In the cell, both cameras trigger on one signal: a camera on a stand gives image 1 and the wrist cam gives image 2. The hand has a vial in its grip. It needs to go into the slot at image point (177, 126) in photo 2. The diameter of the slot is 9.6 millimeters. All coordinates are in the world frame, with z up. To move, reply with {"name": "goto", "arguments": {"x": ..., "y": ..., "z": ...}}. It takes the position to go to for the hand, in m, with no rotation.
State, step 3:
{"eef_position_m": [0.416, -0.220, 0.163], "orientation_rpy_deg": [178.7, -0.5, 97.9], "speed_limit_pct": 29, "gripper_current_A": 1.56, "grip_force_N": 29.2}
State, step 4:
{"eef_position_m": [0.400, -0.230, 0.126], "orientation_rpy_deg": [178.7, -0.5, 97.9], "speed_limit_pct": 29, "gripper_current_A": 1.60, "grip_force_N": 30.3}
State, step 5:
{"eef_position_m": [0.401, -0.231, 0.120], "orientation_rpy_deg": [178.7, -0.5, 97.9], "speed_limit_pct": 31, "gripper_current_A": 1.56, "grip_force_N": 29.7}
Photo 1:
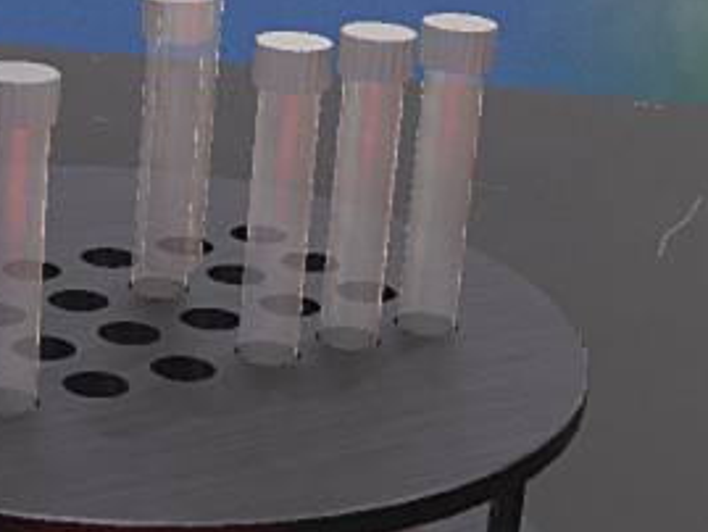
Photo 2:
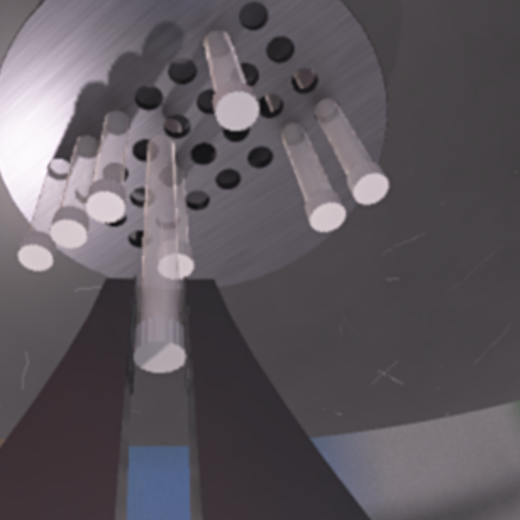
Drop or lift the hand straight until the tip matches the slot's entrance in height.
{"name": "goto", "arguments": {"x": 0.401, "y": -0.231, "z": 0.109}}
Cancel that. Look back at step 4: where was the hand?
[0.400, -0.230, 0.126]
